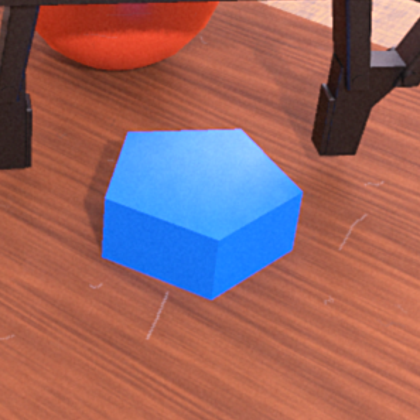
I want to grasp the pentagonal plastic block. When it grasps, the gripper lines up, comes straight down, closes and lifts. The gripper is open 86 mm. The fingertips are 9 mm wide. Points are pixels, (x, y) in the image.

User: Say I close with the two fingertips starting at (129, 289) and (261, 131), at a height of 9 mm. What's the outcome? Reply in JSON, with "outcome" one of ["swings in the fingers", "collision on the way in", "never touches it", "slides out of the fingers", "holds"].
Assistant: {"outcome": "holds"}
